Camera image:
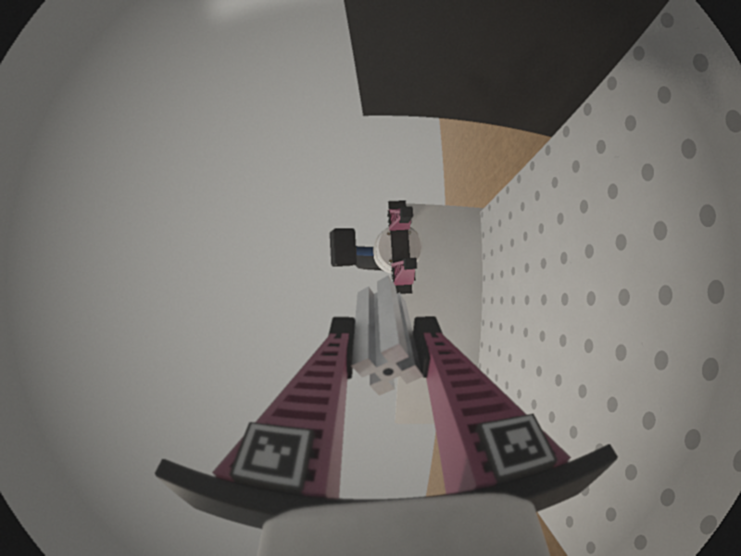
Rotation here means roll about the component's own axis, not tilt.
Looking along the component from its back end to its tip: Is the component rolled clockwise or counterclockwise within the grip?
counterclockwise
